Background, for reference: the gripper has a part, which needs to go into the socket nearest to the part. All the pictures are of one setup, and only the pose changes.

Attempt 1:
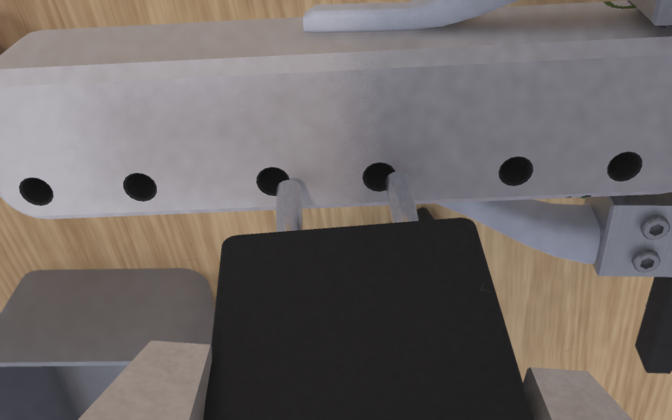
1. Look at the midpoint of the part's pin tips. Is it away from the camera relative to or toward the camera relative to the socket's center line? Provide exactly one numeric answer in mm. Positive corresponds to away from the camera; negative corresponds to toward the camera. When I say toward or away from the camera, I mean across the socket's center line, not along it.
-1
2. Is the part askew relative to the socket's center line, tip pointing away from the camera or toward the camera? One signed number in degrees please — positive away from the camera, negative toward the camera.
-10
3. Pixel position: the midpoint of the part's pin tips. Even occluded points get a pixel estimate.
(343, 183)
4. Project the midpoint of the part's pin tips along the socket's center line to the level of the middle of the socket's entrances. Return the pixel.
(343, 176)
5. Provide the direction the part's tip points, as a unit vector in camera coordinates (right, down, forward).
[-0.05, -0.69, 0.73]
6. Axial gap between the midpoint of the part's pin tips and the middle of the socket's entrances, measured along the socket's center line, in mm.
2 mm

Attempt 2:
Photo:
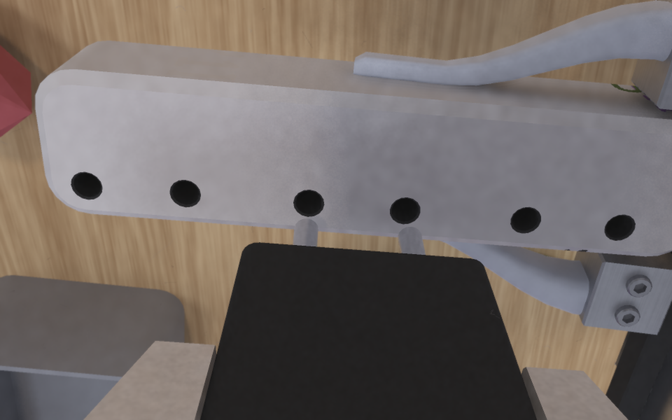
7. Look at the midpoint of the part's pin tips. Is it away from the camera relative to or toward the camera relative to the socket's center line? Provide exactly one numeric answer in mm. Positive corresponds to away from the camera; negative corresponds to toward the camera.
0
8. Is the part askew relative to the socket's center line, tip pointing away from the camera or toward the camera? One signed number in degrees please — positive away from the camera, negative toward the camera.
0
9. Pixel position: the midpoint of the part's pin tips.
(358, 231)
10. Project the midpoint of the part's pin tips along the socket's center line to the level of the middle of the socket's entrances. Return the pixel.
(357, 207)
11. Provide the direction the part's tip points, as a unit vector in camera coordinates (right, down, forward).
[0.01, -0.49, 0.87]
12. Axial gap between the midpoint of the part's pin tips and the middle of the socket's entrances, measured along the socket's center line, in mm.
9 mm

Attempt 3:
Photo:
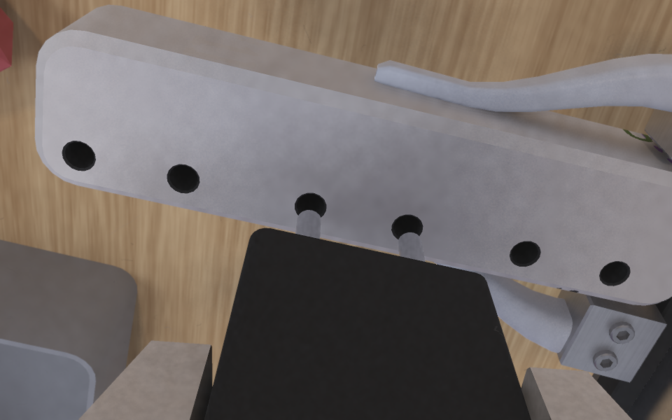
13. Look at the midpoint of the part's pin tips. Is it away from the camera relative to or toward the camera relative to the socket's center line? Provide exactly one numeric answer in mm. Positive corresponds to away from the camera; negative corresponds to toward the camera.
0
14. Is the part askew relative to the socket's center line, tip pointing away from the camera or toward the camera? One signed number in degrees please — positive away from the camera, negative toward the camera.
0
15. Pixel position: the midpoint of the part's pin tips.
(359, 230)
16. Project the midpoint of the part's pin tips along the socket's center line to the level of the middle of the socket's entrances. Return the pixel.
(359, 217)
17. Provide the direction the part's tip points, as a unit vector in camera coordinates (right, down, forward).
[0.02, -0.49, 0.87]
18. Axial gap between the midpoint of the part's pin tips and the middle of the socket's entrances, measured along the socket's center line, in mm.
5 mm

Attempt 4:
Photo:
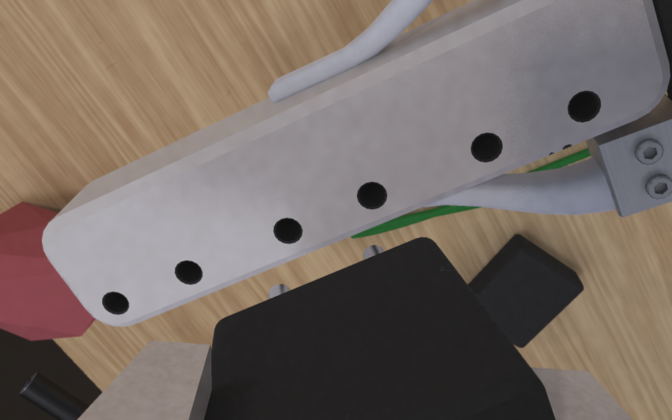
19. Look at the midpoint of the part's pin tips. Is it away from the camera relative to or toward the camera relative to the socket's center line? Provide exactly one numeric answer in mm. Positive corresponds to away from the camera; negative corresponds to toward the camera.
6
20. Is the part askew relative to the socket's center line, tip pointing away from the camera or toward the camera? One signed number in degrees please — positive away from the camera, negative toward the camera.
9
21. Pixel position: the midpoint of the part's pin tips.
(326, 274)
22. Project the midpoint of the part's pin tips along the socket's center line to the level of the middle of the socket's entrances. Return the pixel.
(330, 240)
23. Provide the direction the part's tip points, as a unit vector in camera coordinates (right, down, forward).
[-0.11, -0.29, 0.95]
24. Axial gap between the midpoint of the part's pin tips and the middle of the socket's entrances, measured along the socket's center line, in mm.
14 mm

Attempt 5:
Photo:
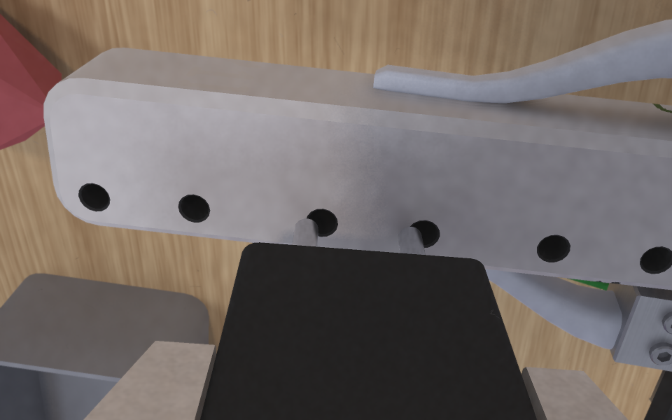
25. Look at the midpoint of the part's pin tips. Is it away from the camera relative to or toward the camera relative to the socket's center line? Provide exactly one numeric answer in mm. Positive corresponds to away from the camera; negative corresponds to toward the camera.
0
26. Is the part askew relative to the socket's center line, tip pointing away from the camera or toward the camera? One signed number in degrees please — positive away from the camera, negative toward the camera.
0
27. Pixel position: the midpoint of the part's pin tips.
(358, 231)
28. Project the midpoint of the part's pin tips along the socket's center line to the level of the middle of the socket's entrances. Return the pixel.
(358, 226)
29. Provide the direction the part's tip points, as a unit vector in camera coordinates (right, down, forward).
[0.01, -0.49, 0.87]
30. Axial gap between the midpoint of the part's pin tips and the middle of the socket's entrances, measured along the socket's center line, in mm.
2 mm

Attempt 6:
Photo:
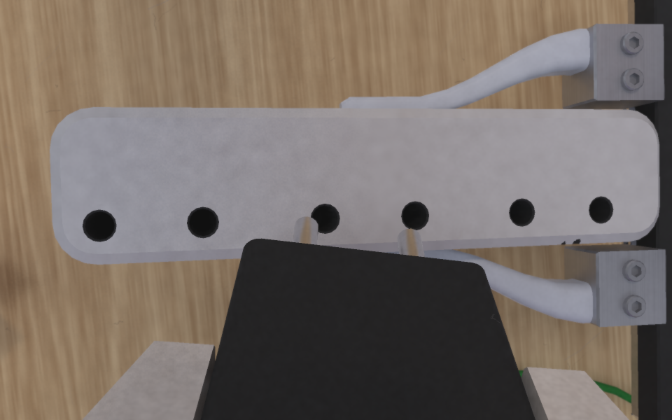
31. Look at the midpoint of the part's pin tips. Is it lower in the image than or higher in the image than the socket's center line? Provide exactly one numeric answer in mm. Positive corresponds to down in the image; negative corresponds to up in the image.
2
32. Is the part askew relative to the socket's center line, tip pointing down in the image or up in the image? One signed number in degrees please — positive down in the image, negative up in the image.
-28
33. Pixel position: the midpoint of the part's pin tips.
(357, 231)
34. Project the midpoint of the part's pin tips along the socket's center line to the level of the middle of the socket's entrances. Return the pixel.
(343, 228)
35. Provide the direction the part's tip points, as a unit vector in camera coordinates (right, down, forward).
[0.01, -0.49, 0.87]
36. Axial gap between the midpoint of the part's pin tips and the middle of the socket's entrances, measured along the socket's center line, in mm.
12 mm

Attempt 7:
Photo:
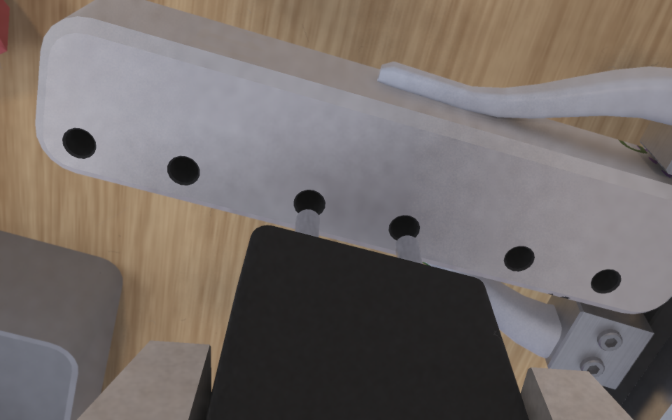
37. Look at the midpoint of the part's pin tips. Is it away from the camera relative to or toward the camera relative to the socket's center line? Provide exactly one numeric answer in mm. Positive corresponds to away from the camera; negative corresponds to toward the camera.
0
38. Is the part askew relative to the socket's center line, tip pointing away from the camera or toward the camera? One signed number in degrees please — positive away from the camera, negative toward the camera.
0
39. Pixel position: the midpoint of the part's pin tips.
(357, 231)
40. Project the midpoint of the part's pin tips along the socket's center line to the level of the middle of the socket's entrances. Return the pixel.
(357, 216)
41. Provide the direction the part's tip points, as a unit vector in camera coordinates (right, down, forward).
[0.01, -0.49, 0.87]
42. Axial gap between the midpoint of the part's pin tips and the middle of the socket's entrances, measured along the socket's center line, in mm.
6 mm

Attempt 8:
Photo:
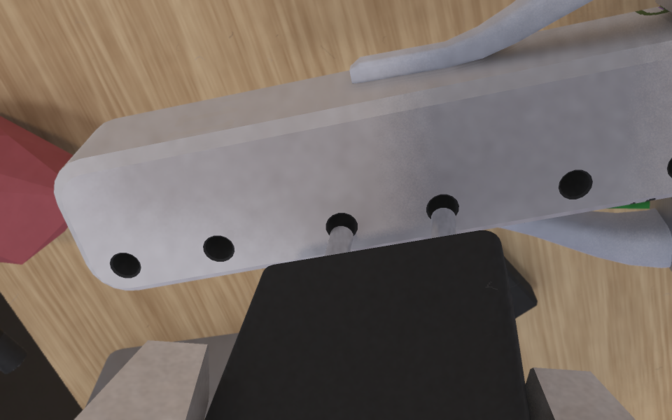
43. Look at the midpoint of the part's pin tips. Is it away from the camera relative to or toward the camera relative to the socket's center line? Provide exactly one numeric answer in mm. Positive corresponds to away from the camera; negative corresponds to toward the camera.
0
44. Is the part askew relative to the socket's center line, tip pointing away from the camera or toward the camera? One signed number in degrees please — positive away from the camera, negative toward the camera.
-1
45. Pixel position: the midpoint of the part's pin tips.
(391, 225)
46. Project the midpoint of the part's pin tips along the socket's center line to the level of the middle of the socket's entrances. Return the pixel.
(390, 218)
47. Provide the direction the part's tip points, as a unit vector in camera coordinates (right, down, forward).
[0.14, -0.51, 0.85]
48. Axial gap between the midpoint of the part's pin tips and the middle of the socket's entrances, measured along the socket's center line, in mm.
3 mm
